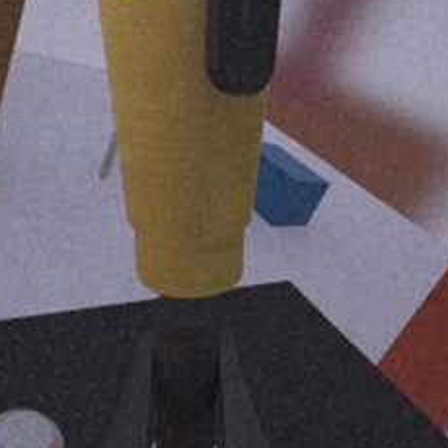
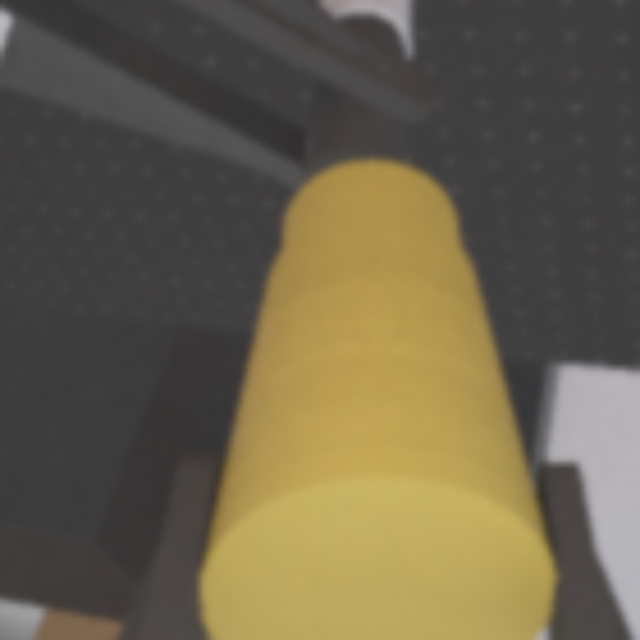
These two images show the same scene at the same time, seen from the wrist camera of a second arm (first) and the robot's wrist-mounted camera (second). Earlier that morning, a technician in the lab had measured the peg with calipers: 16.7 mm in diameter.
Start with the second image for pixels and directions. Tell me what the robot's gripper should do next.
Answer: Shift the held cover 3 mm to the left and 2 mm toward the viewer. Then push it straight on.
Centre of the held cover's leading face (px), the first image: (189, 270)
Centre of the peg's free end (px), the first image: (187, 306)
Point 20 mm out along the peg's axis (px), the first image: (189, 232)
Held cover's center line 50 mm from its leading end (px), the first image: (188, 59)
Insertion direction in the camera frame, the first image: [-0.02, 0.94, 0.35]
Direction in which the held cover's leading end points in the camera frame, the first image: [0.00, 0.94, 0.33]
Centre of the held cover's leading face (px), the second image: (370, 231)
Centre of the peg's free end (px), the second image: (354, 191)
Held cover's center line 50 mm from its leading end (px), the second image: (376, 498)
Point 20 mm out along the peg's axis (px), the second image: (349, 273)
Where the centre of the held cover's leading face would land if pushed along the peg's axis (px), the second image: (372, 199)
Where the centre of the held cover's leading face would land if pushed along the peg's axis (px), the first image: (188, 298)

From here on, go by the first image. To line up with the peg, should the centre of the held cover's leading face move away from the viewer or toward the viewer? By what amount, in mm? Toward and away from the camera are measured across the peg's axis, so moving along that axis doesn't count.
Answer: Toward, 3 mm
